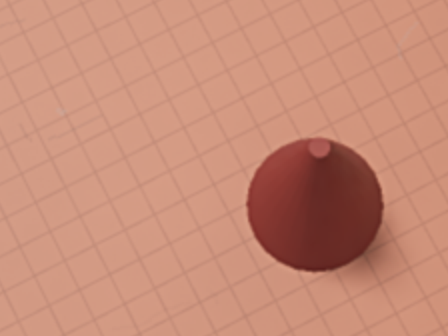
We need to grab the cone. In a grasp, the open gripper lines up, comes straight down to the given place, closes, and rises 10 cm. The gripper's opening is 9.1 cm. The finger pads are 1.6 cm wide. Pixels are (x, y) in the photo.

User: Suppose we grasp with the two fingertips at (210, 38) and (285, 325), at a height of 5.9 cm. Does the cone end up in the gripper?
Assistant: No
